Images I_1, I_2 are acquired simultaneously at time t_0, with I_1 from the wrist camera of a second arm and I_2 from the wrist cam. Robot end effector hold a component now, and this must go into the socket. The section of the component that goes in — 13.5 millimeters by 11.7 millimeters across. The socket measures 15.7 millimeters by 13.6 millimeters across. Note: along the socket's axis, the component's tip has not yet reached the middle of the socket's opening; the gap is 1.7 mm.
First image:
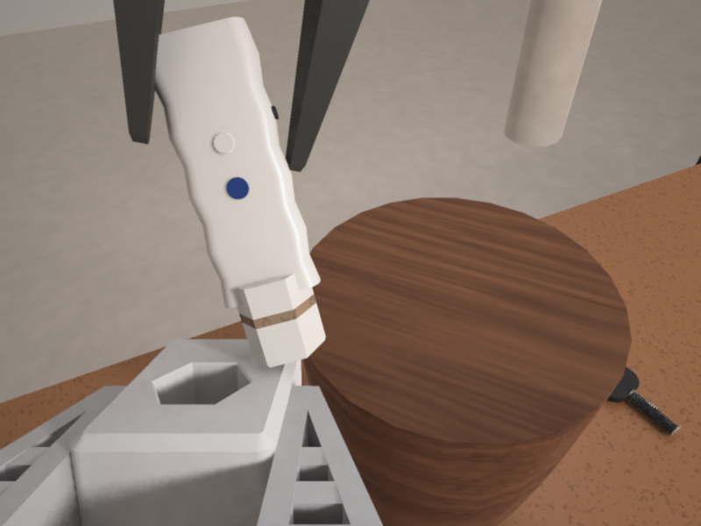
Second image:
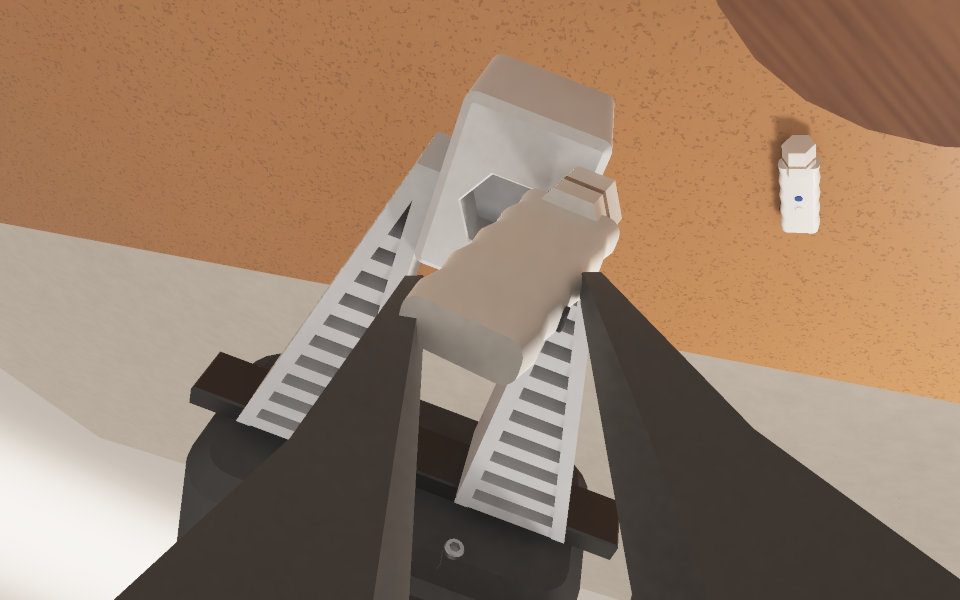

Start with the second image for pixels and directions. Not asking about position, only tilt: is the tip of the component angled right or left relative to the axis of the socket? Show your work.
Tip at (586, 202)
50 mm back along its center line: (471, 327)
If it were straight, that would be at (567, 363)
The difference has a component of 102.4 px left
At about 8.57 px/mm, that's 102.4 / 8.57 = 11.9 mm
Its rear end leans asin(11.9 / 50) = 14° that way, so its tip points right
Final answer: Right

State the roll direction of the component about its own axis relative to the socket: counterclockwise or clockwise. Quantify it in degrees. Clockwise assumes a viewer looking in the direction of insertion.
4° counterclockwise

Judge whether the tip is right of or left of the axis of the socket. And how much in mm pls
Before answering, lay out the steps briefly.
Tip at (586, 202), socket at (500, 215)
Gap along the axis ≈ 1.7 mm
Pushed straight in, it lands at (587, 199)
Its miss has a component of 80.1 px right
Scale that way ≈ 5.63 px/mm
Offset = 80.1 / 5.63 = 14.2 mm
Final answer: 14.2 mm right

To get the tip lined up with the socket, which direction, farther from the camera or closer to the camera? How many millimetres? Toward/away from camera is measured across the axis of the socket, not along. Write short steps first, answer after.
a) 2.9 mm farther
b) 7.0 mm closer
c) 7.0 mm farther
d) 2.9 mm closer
The second image: tip at (586, 202), socket at (500, 215)
The first image: tip at (290, 349), socket at (202, 381)
Let g be the gap along the axis, d the offset away from the second image's camera, and s the offset to the right in the second image
s ≈ 14.2 mm
In the second image it looks -7.3 mm out along the axis: 0.41 g + 0.9 d - 0.12 s = -7.3
In the first image it looks 3.3 mm out along the axis: 0.9 g - 0.43 d - 0.09 s = 3.3
Solving: g = 1.7 mm, d = -7.0 mm
Final answer: c

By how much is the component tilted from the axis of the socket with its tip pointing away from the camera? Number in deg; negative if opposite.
1

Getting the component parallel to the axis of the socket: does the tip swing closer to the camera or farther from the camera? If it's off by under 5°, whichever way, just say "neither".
neither
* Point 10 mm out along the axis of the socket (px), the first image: (197, 322)
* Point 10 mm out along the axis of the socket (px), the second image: (491, 238)
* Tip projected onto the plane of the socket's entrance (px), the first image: (290, 358)

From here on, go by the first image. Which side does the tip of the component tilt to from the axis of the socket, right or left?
Right
